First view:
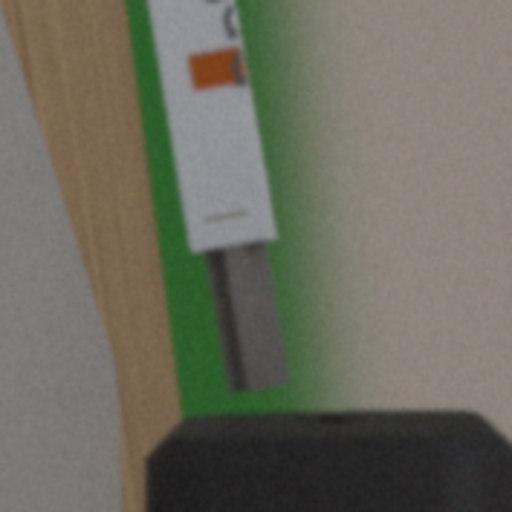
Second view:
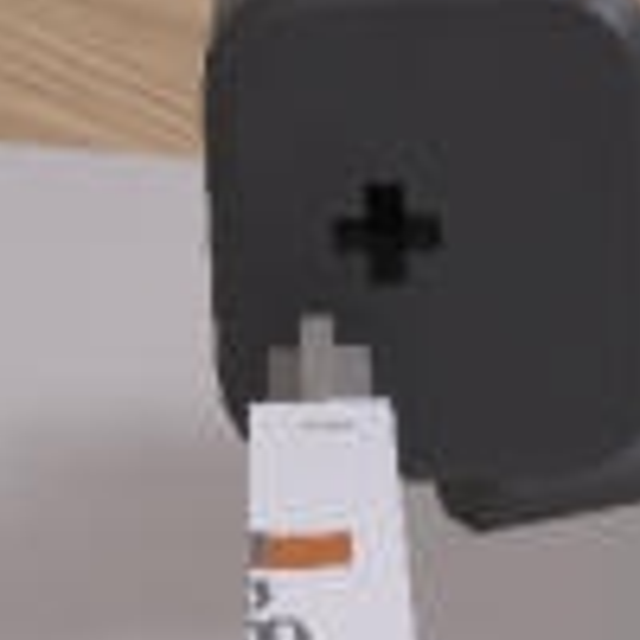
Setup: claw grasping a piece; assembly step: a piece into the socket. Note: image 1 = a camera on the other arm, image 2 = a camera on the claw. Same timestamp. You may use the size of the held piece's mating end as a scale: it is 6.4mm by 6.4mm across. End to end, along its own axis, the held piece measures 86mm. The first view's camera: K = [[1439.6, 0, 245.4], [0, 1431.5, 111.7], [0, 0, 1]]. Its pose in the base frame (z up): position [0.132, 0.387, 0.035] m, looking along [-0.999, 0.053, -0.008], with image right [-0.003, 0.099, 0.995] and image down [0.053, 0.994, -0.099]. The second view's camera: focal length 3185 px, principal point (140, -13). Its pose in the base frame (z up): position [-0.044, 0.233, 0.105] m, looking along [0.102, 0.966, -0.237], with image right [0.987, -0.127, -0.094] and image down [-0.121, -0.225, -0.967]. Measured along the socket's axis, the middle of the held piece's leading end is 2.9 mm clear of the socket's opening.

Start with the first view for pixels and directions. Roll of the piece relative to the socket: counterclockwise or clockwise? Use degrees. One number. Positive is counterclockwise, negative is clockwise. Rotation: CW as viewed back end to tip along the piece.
0

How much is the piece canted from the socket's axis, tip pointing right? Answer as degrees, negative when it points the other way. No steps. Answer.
9

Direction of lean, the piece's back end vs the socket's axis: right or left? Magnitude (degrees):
9 deg left

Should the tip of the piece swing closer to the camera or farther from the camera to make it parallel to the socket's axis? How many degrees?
0 deg

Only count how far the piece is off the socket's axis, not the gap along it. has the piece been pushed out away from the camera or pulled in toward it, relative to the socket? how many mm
pushed out away from the camera, 4.9 mm

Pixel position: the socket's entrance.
(331, 419)

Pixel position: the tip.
(259, 388)

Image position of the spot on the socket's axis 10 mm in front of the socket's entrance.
(328, 318)

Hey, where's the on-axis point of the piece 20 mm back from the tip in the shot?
(226, 199)

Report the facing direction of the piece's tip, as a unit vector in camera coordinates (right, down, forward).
[0.17, 0.98, -0.11]

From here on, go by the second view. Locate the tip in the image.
(318, 360)

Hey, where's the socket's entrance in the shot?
(386, 234)

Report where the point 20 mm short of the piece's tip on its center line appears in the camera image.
(325, 506)

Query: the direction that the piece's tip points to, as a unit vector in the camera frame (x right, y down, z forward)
[0.03, -0.31, 0.95]

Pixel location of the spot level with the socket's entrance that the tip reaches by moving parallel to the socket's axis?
(317, 347)

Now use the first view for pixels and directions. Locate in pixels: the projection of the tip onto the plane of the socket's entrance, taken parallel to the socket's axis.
(260, 416)

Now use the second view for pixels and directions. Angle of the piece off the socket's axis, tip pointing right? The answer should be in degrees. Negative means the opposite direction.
0
